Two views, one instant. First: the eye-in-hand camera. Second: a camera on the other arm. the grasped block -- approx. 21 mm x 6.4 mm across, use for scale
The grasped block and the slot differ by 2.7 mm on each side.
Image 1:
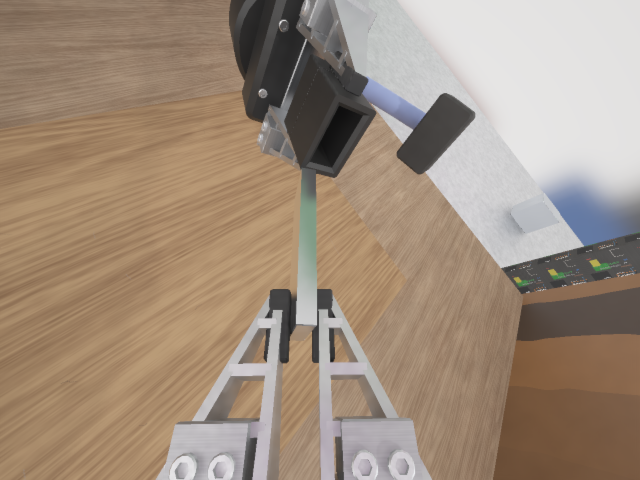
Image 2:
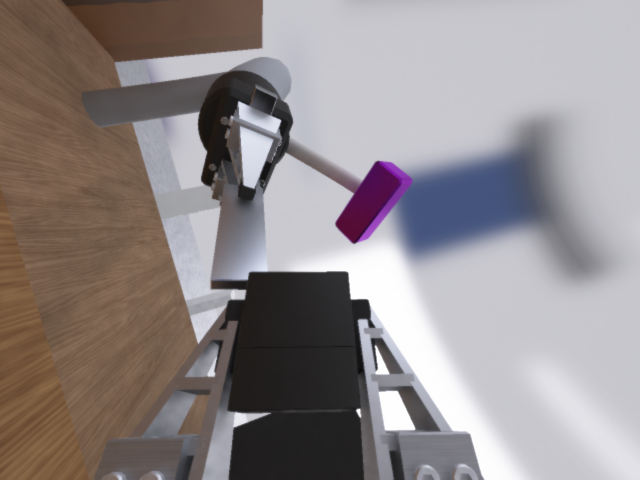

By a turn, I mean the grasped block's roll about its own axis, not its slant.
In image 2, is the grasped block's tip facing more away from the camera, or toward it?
Toward
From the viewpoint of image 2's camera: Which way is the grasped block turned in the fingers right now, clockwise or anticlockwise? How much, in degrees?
Anticlockwise, 12 deg
